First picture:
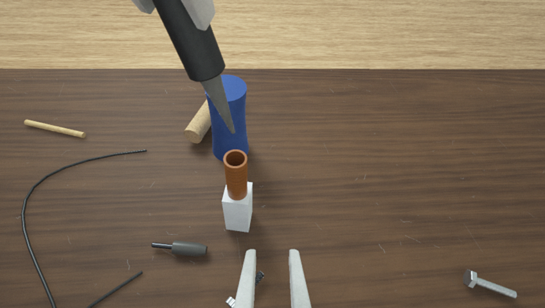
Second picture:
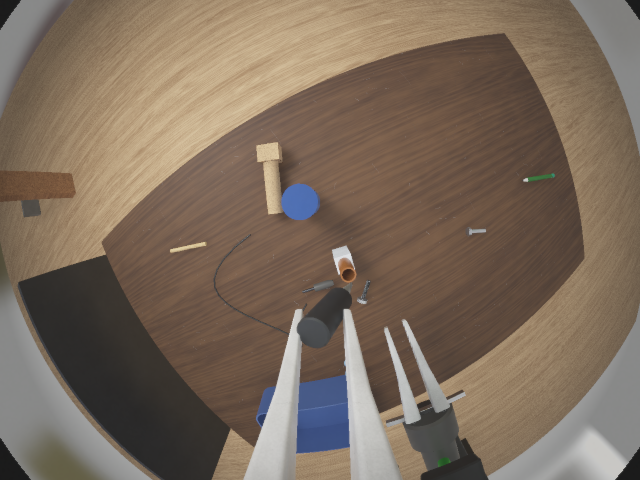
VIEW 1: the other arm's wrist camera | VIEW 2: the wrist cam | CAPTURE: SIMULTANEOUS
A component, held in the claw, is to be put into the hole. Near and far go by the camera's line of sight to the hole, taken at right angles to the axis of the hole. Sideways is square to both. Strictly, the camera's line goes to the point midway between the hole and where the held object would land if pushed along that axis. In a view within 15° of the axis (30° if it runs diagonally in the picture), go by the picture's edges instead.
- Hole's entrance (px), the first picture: (235, 158)
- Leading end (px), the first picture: (233, 132)
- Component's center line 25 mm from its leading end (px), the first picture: (217, 96)
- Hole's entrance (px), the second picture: (348, 274)
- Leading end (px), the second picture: (351, 283)
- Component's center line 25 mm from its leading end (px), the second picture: (344, 293)
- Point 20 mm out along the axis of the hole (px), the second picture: (350, 281)
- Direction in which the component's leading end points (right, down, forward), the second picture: [0.33, -0.10, 0.94]
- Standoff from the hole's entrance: 25.3 mm
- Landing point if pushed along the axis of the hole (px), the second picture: (348, 275)
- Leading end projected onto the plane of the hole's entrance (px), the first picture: (235, 158)
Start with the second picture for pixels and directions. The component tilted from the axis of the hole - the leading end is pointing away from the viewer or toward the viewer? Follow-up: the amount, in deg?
8 degrees away
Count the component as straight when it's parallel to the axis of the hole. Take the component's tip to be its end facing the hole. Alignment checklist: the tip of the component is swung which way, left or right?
right
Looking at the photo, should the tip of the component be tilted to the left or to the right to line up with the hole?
To the left.
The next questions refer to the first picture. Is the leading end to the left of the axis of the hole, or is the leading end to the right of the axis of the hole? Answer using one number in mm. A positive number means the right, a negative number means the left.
-0.1
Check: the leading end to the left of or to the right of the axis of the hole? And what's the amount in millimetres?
0.1 mm left
